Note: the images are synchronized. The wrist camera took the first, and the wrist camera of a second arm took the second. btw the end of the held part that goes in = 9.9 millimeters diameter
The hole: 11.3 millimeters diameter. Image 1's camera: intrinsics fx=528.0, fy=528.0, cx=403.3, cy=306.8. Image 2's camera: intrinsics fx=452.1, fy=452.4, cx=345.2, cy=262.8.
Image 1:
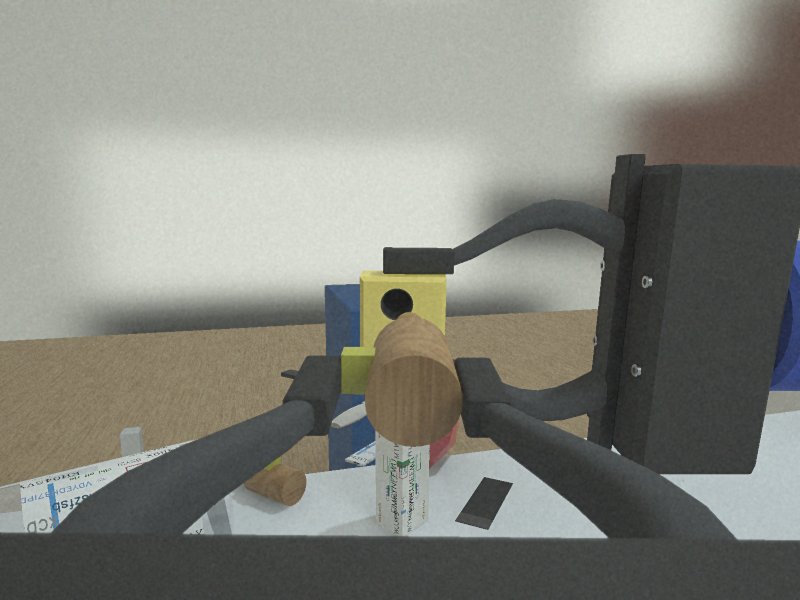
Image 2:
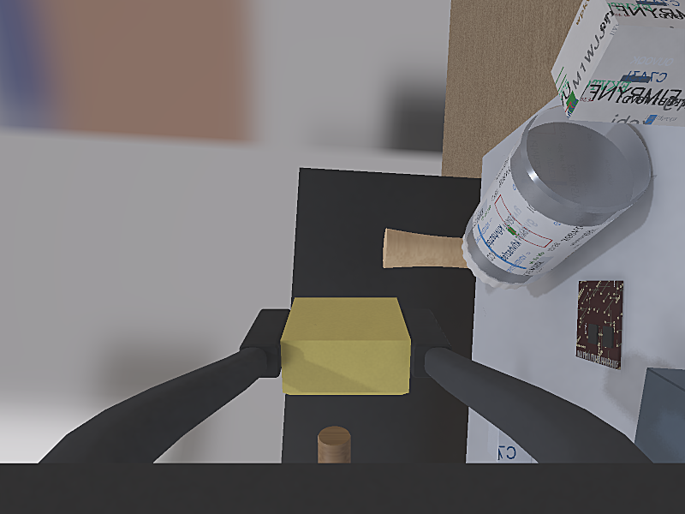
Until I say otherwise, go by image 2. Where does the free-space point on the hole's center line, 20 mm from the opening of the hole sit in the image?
[326, 423]
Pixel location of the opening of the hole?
[325, 364]
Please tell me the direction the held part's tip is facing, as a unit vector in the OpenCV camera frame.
[0.00, -0.97, -0.25]
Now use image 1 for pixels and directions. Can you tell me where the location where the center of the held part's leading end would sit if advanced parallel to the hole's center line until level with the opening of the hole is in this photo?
[408, 311]
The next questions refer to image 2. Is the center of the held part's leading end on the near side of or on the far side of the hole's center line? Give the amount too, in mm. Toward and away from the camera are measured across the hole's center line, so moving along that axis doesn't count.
4.5 mm to the near side
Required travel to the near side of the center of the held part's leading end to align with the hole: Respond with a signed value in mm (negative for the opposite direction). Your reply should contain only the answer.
-4.5
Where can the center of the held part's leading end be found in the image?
[334, 435]
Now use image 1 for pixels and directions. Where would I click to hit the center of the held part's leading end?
[409, 325]
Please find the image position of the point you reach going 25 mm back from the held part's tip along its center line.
[410, 348]
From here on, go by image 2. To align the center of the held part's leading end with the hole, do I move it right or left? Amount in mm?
2.3 mm left
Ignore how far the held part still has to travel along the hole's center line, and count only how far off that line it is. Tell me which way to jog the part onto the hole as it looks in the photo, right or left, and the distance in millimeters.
Left, 2.3 millimeters
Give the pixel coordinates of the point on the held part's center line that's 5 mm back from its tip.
[334, 450]
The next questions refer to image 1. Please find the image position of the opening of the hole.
[396, 304]
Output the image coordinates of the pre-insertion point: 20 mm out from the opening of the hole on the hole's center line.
[396, 317]
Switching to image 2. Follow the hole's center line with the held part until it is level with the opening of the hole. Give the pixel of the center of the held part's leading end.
[333, 371]
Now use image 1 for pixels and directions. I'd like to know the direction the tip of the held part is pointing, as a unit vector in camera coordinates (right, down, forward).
[-0.01, -0.23, 0.97]
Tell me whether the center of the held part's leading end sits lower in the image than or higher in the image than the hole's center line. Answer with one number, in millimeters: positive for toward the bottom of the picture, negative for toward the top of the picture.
2.6
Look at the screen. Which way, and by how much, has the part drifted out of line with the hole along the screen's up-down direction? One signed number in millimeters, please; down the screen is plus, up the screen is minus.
+2.6 mm
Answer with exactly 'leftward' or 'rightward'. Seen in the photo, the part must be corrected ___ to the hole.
leftward
